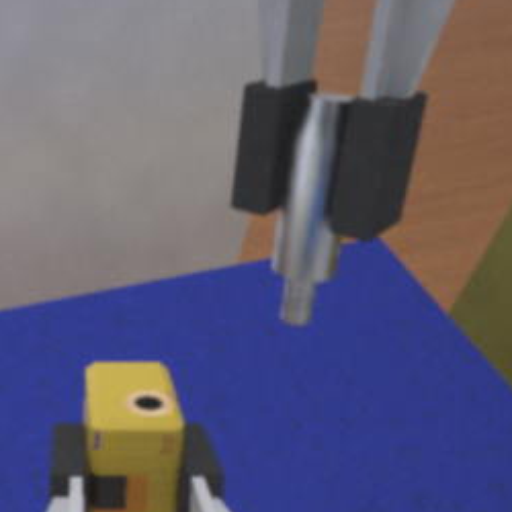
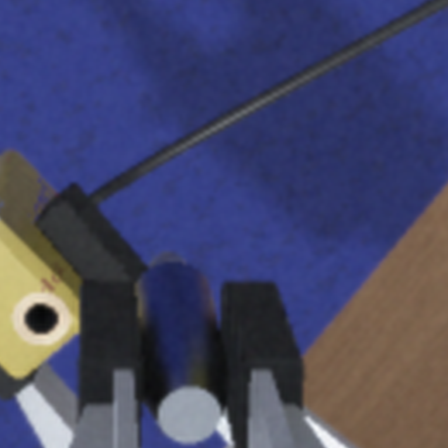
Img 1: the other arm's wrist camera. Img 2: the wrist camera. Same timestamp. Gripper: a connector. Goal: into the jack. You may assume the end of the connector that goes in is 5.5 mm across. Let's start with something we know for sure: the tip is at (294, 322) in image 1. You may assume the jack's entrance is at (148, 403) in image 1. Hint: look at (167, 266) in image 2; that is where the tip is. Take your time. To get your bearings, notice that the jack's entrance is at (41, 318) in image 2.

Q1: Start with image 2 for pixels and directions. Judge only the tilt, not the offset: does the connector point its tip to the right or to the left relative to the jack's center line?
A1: left
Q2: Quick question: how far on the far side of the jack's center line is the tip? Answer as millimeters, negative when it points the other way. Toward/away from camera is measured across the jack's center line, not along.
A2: -18.7
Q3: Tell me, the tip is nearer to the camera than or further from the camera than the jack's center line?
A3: nearer
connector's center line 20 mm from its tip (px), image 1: (310, 223)
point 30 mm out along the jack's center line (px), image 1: (156, 263)
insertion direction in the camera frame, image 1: [-0.01, 0.92, 0.38]
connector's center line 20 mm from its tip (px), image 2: (176, 327)
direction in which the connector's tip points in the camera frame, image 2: [-0.03, -0.27, 0.96]
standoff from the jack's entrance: 18.4 mm
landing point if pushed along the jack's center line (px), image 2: (164, 223)
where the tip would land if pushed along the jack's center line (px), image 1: (283, 404)
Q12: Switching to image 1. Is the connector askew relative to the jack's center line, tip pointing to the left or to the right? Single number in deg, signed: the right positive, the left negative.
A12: -1
